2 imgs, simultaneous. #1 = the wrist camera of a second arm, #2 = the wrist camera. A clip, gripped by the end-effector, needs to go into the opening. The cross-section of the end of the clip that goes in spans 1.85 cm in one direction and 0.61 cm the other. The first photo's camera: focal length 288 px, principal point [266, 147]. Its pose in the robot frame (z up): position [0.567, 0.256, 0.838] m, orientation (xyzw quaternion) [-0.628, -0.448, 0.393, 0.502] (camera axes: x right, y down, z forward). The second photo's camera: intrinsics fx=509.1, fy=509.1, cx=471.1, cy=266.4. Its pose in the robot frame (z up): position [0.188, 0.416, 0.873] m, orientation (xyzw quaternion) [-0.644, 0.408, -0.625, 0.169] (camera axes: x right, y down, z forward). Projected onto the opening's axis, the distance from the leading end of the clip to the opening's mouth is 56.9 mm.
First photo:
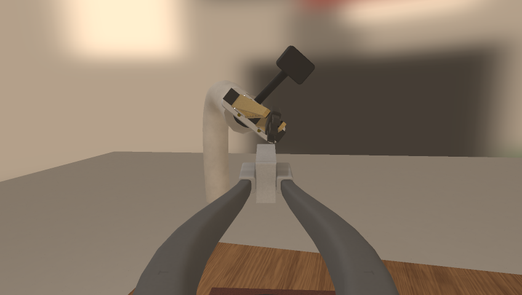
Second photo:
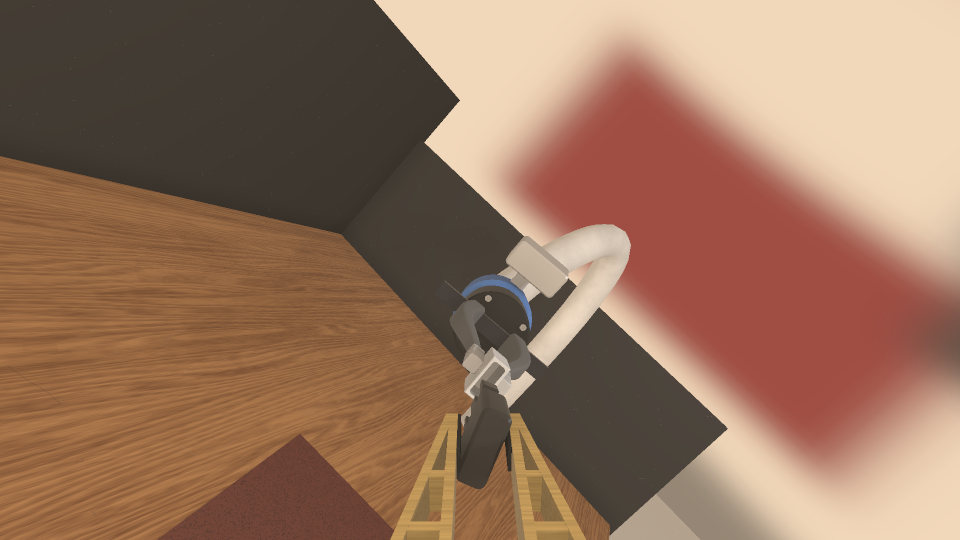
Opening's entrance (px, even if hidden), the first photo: [266, 161]
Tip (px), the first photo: [273, 132]
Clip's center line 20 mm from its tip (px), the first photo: [273, 125]
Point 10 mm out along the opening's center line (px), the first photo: [266, 155]
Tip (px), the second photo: [480, 402]
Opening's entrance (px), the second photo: [487, 380]
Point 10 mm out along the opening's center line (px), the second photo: [488, 385]
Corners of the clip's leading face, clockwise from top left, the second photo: [481, 379], [496, 385], [479, 426], [464, 420]
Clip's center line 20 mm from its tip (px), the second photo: [481, 418]
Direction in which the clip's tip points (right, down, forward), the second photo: [0.00, 0.00, 1.00]
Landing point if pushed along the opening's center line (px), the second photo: [478, 371]
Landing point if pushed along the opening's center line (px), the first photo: [276, 160]

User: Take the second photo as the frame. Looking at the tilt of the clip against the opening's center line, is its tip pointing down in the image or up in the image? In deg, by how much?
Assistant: 0°

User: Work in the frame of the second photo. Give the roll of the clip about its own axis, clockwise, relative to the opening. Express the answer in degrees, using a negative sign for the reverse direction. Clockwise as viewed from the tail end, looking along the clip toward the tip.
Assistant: -17

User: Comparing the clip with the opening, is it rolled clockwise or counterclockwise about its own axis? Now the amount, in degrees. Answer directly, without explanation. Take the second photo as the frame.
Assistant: 17° counterclockwise

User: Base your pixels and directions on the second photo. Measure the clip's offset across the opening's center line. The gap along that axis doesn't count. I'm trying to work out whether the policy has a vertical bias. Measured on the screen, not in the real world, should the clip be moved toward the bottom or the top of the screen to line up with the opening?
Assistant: Bottom

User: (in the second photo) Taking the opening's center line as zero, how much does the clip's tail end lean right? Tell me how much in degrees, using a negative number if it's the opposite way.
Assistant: 0

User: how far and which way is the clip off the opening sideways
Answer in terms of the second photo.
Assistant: 4.3 mm left

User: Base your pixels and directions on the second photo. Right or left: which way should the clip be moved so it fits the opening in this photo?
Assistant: right

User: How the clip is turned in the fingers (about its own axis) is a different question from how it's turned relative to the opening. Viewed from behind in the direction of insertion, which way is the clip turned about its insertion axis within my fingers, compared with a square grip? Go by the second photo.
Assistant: Clockwise

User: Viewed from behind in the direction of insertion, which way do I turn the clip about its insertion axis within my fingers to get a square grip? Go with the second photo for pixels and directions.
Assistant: Anticlockwise
